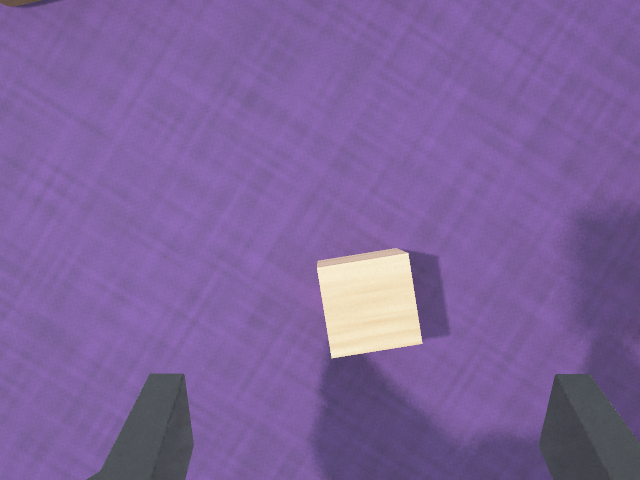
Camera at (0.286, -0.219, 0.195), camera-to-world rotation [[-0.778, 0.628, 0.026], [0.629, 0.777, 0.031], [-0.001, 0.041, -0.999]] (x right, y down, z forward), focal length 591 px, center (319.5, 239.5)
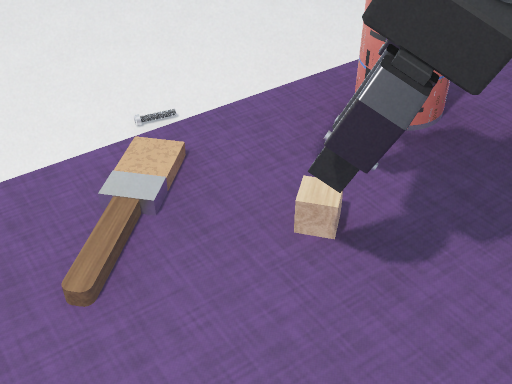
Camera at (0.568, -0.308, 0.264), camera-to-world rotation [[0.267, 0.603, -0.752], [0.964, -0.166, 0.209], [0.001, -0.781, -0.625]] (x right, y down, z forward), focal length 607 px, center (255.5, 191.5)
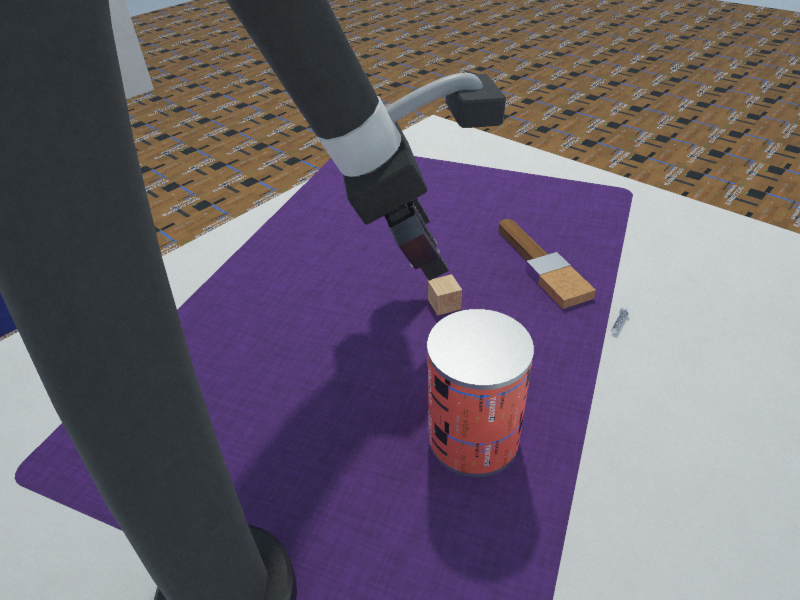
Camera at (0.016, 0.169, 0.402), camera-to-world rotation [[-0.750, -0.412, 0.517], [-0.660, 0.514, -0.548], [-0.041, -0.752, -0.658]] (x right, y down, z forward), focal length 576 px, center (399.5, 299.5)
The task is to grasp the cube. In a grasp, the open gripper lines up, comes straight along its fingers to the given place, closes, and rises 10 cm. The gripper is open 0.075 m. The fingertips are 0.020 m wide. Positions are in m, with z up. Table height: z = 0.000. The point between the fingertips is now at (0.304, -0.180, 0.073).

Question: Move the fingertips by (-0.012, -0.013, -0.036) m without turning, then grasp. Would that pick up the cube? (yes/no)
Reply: no

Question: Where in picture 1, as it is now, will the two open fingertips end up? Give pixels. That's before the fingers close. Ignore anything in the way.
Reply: (221, 301) and (499, 301)

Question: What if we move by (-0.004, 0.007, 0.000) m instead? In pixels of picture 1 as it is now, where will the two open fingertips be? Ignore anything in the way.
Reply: (226, 423) and (582, 424)

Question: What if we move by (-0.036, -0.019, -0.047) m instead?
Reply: (280, 226) and (541, 227)

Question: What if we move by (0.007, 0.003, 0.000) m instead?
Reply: (173, 443) and (529, 444)

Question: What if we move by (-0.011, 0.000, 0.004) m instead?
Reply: (225, 385) and (596, 386)

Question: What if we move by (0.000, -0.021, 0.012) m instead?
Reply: (103, 345) and (500, 345)

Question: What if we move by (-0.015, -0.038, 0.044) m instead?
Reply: (22, 226) and (585, 227)

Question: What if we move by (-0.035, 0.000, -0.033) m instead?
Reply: (318, 288) and (602, 288)
